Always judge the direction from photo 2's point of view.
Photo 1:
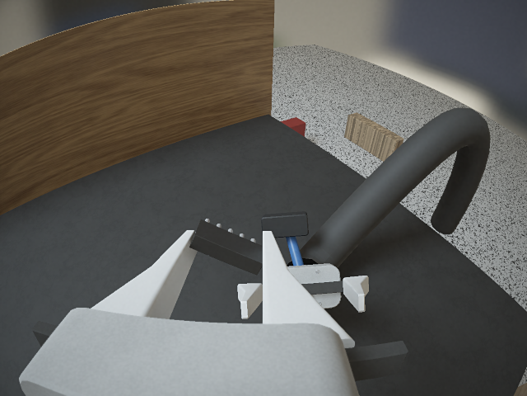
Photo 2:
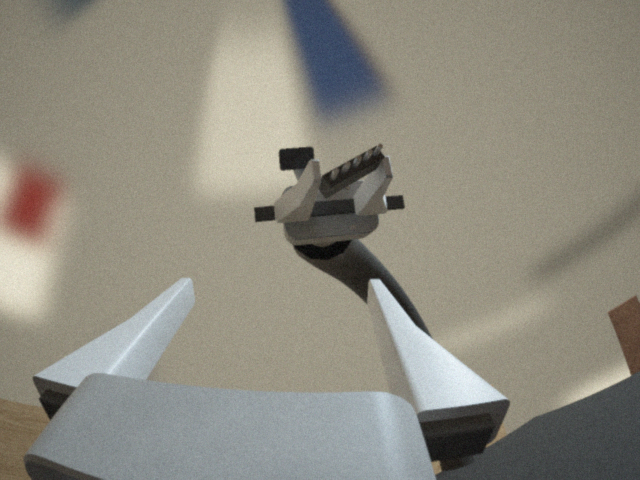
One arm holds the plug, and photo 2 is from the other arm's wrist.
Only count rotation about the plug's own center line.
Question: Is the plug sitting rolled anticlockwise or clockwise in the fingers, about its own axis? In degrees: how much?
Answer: 26.6° anticlockwise
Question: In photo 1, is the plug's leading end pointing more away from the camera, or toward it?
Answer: Away
